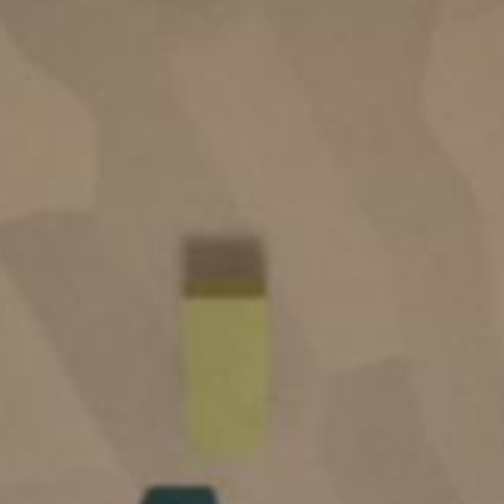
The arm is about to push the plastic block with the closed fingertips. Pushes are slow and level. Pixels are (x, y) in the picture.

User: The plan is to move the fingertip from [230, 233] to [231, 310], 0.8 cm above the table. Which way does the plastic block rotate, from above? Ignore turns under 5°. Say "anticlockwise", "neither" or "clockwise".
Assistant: neither
